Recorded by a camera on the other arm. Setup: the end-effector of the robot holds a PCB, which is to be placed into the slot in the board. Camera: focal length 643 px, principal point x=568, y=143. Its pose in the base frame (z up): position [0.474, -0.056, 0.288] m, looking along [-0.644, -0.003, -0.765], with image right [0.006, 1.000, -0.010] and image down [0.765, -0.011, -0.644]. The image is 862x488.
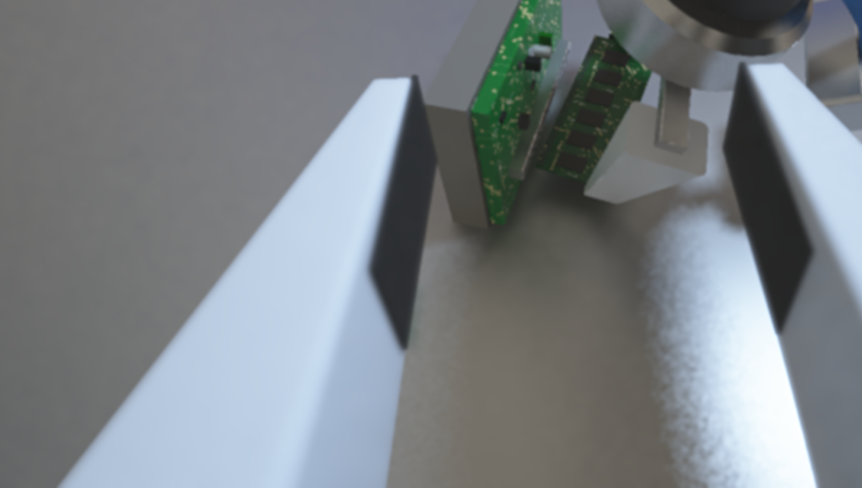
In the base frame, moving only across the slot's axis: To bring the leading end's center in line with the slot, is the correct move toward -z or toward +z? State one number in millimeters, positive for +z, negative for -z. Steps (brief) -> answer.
Move toward the bottom of the picture ≈ 5.6 mm, along [0.71, -0.18, -0.68]
Move away from the viewer ≈ -8.8 mm, along [-0.66, 0.17, -0.73]
z: 5.6 × -0.68 + -8.8 × -0.73 = 2.6 mm
=> 2.6
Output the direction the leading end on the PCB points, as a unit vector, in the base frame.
[-0.37, -0.93, 0.00]
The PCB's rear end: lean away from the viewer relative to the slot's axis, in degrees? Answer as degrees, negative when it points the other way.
-5
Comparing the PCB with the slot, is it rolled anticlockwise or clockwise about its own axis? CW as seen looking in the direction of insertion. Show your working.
Across its leading end, its midline runs from x=536, y=163 to x=593, y=38
Matched to the slot, that would run from x=535, y=155 to x=593, y=47
So it's rolled about 9° anticlockwise
=> anticlockwise
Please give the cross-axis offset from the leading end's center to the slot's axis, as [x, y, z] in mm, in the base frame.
[9.8, -2.5, 2.7]
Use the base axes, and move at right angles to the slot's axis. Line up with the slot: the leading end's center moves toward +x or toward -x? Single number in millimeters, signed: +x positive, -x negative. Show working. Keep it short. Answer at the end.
Move toward the bottom of the picture ≈ 5.6 mm, along [0.71, -0.18, -0.68]
Move away from the viewer ≈ -8.8 mm, along [-0.66, 0.17, -0.73]
x: 5.6 × 0.71 + -8.8 × -0.66 = 9.8 mm
=> 9.8
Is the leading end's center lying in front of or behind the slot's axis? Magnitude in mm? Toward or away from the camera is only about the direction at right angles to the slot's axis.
Unclear from this view: somewhere between 3.0 mm in front and 13.0 mm behind. I'd look again from closer, or from another side.
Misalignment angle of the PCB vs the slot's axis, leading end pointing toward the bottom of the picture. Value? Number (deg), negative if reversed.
-5
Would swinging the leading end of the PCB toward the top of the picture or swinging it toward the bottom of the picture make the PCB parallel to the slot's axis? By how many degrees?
5 degrees down
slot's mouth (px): x=549, y=105
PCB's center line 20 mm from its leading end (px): x=601, y=106
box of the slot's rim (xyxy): [524, 47, 569, 173]
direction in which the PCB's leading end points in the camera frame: [-0.93, -0.27, 0.24]
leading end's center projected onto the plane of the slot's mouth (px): x=553, y=95
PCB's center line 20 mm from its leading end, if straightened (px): x=603, y=103
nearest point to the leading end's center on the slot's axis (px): x=562, y=107
